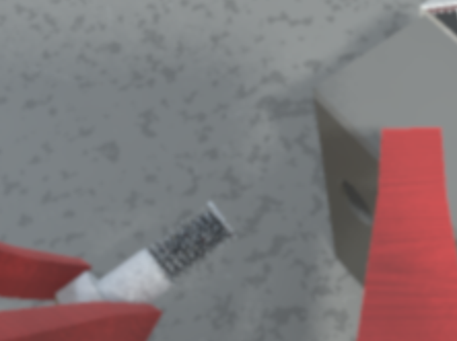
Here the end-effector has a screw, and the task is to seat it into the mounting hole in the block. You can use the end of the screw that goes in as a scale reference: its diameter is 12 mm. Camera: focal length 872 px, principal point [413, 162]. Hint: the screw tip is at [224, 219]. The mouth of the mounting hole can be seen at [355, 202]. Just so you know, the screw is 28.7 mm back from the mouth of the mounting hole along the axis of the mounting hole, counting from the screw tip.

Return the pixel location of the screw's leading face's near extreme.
[224, 218]

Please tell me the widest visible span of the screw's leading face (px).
45 px

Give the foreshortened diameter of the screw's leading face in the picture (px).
1 px

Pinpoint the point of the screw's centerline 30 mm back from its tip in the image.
[122, 293]

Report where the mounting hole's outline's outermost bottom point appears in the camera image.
[369, 222]

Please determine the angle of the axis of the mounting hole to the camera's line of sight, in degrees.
74 degrees

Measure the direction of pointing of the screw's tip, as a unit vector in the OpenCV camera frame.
[0.78, -0.59, 0.23]

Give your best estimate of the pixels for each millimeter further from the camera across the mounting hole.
1.1

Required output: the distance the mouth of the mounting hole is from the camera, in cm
22.5 cm

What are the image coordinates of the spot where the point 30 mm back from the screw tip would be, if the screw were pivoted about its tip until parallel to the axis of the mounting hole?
[120, 291]

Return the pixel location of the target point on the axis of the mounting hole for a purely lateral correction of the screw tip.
[264, 268]

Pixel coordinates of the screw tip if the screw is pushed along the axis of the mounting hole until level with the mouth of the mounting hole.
[314, 157]

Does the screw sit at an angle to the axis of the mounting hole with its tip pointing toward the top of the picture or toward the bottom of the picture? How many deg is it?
up, 1 degree

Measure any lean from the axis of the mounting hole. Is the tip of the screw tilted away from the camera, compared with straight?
No

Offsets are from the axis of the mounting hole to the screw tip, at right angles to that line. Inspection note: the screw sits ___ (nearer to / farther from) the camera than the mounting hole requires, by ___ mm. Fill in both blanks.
Farther from, 7 mm

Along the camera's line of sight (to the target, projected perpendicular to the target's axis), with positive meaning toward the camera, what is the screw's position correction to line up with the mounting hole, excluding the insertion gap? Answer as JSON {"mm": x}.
{"mm": 7}
